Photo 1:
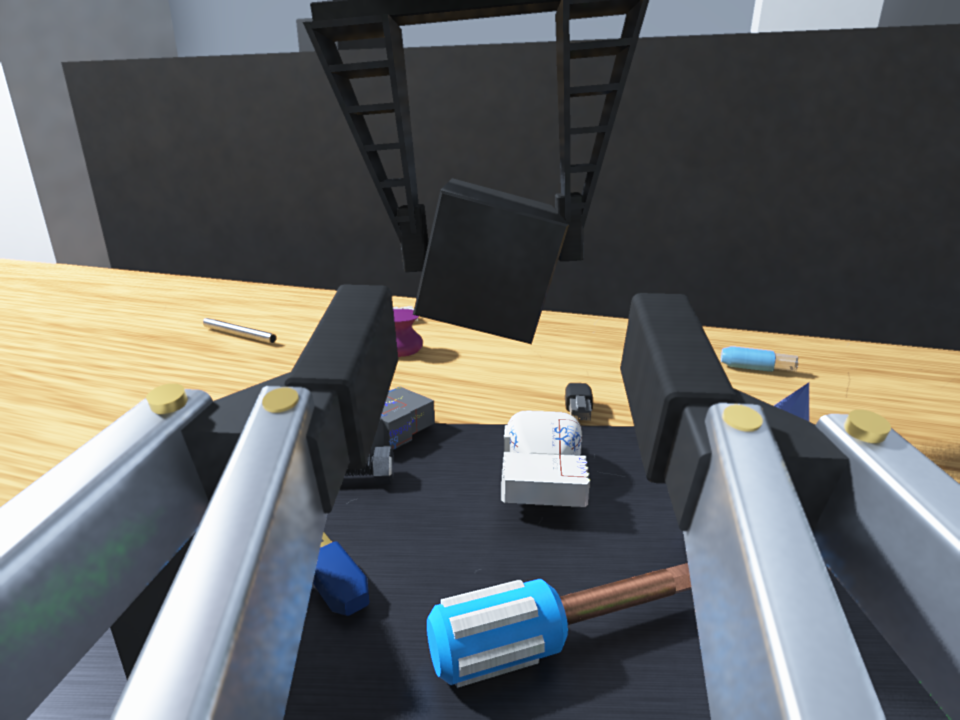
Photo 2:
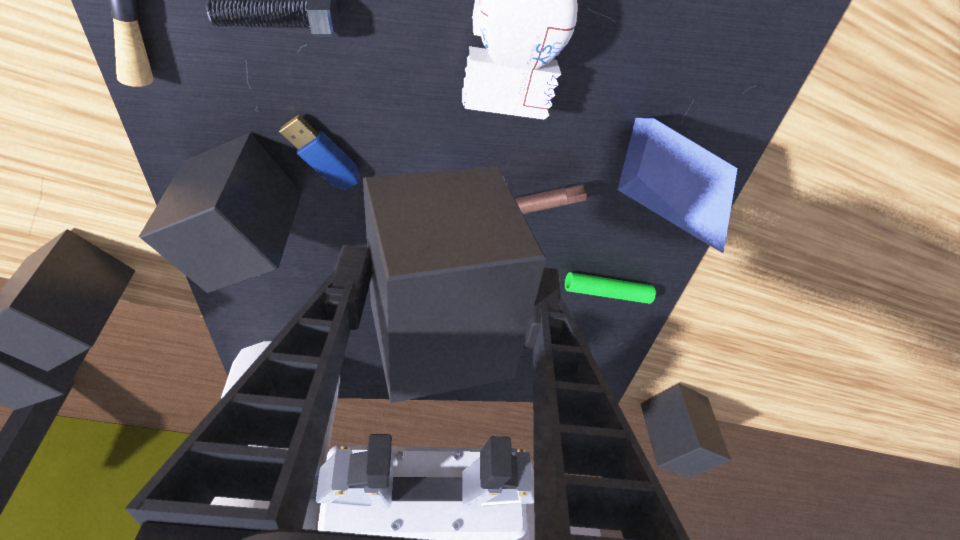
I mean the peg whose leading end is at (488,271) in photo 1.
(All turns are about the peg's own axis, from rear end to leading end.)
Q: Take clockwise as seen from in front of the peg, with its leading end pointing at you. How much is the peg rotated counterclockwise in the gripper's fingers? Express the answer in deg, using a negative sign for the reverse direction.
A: -19

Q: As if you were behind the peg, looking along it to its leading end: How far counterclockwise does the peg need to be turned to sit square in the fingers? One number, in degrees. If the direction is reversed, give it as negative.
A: -19

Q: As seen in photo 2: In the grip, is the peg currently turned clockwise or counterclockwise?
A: Counterclockwise

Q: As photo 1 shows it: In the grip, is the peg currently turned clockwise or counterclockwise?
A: Clockwise
